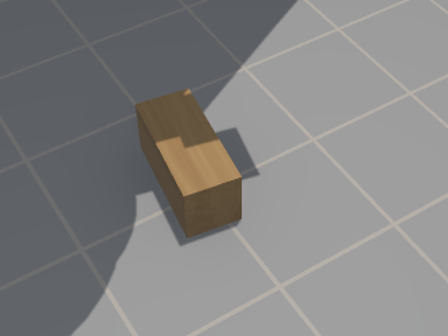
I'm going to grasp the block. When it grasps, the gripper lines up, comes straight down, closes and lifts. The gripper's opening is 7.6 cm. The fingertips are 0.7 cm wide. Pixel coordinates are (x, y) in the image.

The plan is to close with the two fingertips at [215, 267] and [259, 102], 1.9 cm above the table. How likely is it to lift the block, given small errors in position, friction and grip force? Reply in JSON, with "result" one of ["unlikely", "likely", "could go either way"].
{"result": "unlikely"}
